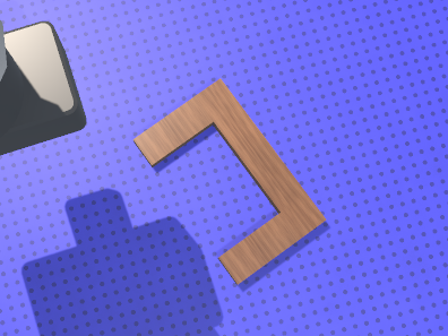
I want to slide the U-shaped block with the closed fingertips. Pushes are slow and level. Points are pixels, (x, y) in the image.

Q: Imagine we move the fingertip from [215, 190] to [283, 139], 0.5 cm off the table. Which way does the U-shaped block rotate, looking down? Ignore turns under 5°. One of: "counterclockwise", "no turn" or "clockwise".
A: no turn
